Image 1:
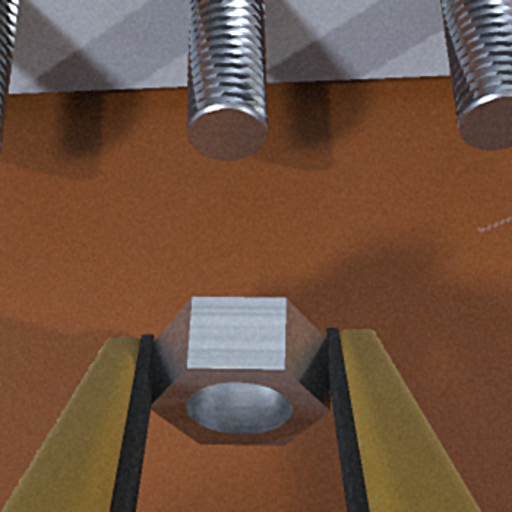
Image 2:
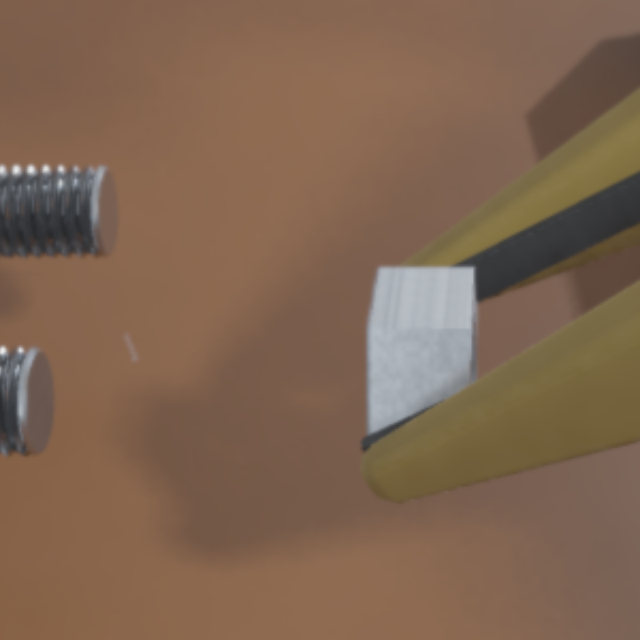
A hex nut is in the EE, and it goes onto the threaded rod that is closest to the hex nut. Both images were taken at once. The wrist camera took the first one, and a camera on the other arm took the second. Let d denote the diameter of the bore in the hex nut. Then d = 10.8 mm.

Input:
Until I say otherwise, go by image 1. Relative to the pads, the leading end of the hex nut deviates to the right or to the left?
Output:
Right
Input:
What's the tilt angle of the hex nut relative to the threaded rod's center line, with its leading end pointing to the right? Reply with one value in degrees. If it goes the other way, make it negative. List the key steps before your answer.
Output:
Leading end at (242, 339)
10 mm back along its center line: (238, 422)
If it were straight, that would be at (242, 423)
The difference has a component of 4.3 px to the left
At about 9.9 px/mm, that's 4.3 / 9.9 = 0.4 mm
Its back end leans asin(0.4 / 10) = 2° that way, so its leading end points to the right
Final answer: 2
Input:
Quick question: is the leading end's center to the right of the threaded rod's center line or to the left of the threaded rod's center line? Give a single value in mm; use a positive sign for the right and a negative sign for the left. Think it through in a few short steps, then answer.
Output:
Leading end at (242, 339), threaded rod at (226, 135)
Gap along the axis ≈ 30.0 mm
Pushed straight on, it lands at (240, 123)
Its miss has a component of 14.0 px to the right
Scale that way ≈ 8.35 px/mm
Offset = 14.0 / 8.35 = 1.7 mm
Final answer: 1.7
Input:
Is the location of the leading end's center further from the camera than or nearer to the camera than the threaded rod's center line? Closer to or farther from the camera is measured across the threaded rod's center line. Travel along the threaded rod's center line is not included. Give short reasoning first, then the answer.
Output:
Image 1: leading end at (242, 339), threaded rod at (226, 135)
Image 2: leading end at (376, 373), threaded rod at (40, 401)
Let g be the gap along the axis, d the offset away from image 1's camera, and s the offset to the right in image 1
s ≈ 1.7 mm
In image 1 it looks 20.6 mm out along the axis: 0.73 g + 0.68 d - 0.01 s = 20.6
In image 2 it looks -2.6 mm across the axis (down is positive): 0.82 d - 0.57 s = -2.6
Solving: g = 30.1 mm, d = -2.0 mm
Final answer: Nearer
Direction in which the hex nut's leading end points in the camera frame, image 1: [0.03, -0.88, 0.47]
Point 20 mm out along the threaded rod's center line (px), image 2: (262, 402)
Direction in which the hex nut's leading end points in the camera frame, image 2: [-0.99, -0.01, 0.14]
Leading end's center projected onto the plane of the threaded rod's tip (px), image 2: (41, 372)
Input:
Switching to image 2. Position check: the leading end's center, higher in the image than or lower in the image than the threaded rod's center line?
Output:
Higher
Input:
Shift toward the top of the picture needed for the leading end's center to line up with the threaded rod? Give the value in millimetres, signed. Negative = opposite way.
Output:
-2.6
